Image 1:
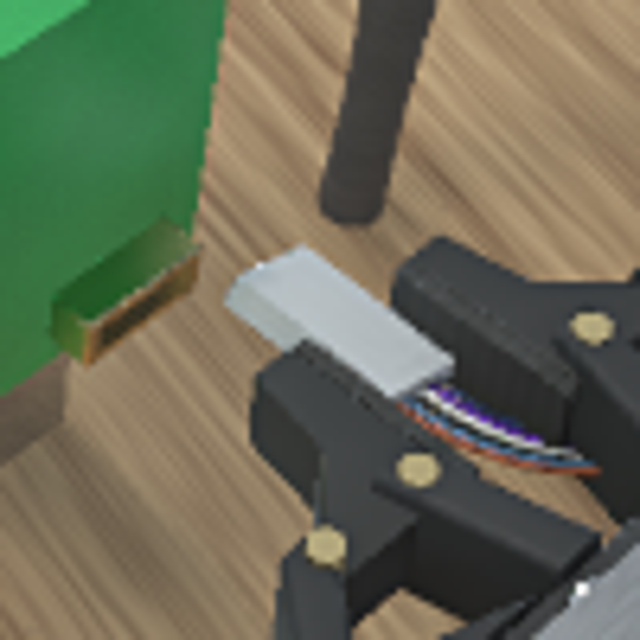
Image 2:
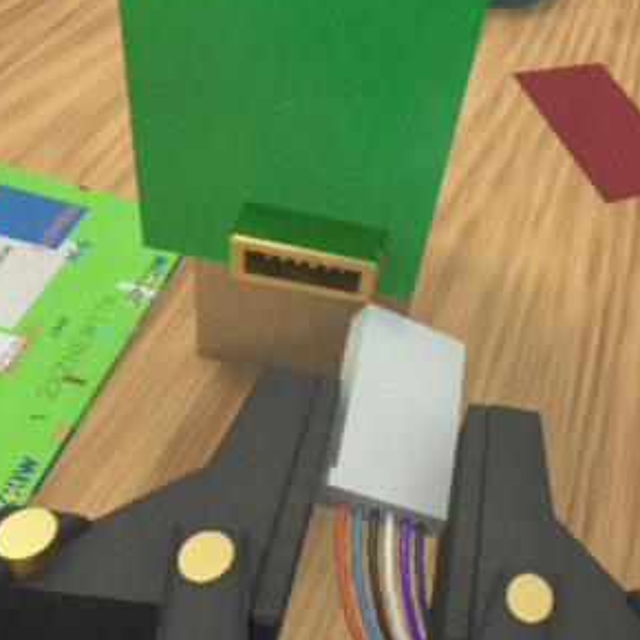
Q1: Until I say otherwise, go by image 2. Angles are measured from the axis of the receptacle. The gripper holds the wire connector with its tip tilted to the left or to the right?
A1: The tip is tilted to the left.
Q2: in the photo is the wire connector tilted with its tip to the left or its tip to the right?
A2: left
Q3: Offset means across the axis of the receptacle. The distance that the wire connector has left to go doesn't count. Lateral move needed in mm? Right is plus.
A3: -15.8 mm
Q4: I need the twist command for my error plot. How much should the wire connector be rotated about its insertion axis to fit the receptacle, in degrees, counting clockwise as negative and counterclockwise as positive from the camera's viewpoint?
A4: 23.4°
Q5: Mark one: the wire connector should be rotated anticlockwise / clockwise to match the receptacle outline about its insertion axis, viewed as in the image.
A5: anticlockwise
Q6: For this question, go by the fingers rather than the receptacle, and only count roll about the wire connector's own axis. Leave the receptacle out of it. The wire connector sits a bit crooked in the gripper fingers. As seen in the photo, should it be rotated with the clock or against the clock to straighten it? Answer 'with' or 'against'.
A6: against
